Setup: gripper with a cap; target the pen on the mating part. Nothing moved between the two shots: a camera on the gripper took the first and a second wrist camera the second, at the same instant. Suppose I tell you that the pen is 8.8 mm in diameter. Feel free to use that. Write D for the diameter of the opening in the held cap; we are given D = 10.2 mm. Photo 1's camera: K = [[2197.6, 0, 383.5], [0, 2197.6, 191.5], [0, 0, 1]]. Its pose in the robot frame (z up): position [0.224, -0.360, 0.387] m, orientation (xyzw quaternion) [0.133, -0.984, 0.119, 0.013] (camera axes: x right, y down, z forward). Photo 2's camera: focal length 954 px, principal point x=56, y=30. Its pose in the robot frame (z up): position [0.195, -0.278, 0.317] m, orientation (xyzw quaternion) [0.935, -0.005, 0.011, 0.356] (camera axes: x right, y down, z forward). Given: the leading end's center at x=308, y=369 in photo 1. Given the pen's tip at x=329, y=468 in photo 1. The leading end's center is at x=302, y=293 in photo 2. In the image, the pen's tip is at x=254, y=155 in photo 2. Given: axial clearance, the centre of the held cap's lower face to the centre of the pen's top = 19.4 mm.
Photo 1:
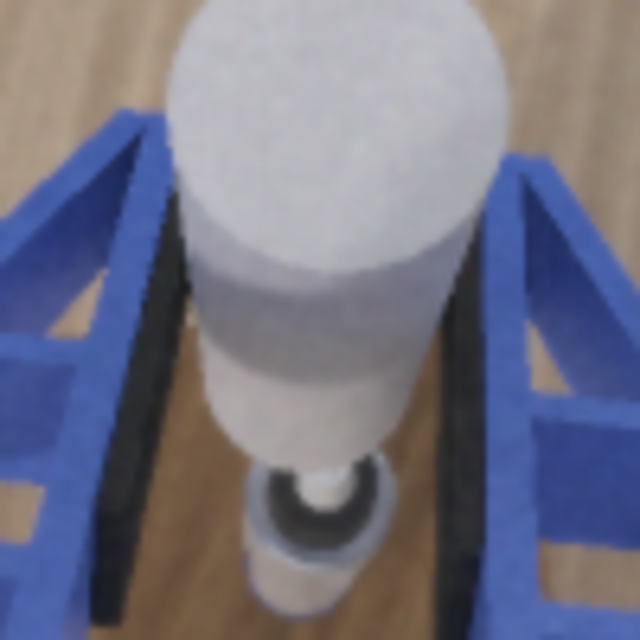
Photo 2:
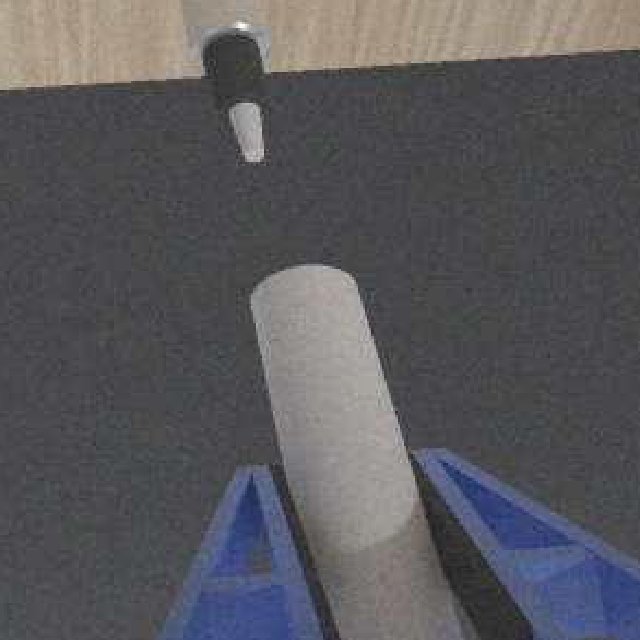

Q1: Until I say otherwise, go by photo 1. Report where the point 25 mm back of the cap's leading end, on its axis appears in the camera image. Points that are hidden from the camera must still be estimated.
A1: x=318, y=281
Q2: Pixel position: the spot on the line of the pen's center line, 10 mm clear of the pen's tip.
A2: x=334, y=451
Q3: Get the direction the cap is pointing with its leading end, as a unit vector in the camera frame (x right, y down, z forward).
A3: [-0.05, 0.26, 0.96]
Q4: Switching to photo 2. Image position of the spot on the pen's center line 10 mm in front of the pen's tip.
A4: x=268, y=215
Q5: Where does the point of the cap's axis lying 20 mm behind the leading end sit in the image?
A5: x=343, y=457
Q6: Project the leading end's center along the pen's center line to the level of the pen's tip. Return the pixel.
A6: x=272, y=171
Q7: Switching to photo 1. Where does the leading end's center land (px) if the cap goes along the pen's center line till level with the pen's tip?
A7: x=302, y=411
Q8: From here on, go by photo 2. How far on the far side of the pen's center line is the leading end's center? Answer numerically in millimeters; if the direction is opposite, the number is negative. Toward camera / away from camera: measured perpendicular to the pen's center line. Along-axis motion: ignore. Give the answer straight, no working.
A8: 4.1
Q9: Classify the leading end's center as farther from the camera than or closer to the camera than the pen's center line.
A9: farther
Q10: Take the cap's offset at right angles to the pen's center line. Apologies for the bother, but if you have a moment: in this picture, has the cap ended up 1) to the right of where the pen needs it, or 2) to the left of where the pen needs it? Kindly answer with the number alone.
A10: 1
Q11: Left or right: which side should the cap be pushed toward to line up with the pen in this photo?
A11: left
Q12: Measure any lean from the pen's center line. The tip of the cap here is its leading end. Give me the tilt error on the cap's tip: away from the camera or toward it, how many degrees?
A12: Toward the camera, 2°
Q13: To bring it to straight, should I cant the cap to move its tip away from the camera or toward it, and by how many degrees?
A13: Tip away from the camera, 2°
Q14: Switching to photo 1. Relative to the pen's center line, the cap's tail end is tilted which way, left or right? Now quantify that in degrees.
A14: 0°
